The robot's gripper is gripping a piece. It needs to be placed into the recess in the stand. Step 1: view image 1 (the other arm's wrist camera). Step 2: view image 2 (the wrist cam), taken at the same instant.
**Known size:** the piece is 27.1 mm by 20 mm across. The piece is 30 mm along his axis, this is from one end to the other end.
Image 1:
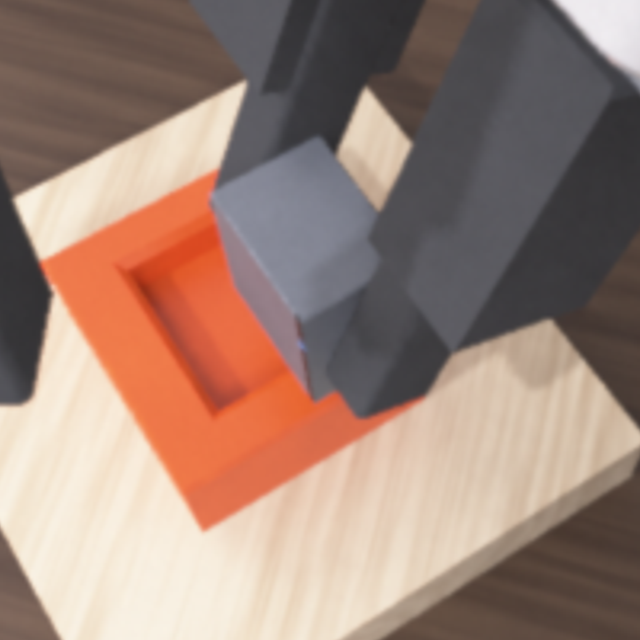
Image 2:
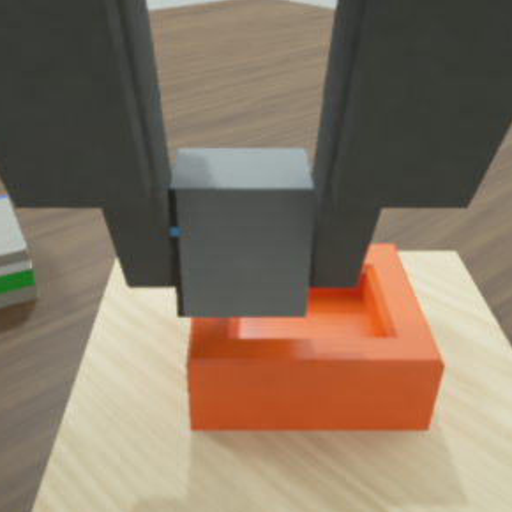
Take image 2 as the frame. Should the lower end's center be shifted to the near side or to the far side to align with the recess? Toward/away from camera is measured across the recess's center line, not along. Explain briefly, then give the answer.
Image 2: lower end at (241,291), recess at (307,297)
Image 1: lower end at (322,316), recess at (236,297)
Let g be the gap along the axis, d the offset away from image 2's camera, and s the offset to the right in image 2
s ≈ -15.4 mm
In image 2 it looks 0.3 mm out along the axis: 0.81 g + 0.58 d + 0.04 s = 0.3
In image 1 it looks 13.6 mm across the axis (right is positive): -0.98 d - 0.22 s = 13.6
Solving: g = 8.6 mm, d = -10.4 mm
Answer: Far side
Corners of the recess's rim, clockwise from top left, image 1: (125,265), (253,196), (350,331), (217,408)
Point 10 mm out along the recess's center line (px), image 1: (228,270)
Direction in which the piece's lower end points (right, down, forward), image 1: [0.00, 0.42, 0.91]
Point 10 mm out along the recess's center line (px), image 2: (309,263)
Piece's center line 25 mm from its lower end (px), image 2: (241,189)
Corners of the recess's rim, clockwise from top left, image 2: (237,267), (367,267), (389,333), (236,333)
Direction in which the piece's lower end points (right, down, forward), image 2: [0.00, 0.83, 0.56]
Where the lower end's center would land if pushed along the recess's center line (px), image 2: (241,321)
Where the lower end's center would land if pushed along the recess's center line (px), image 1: (325,338)
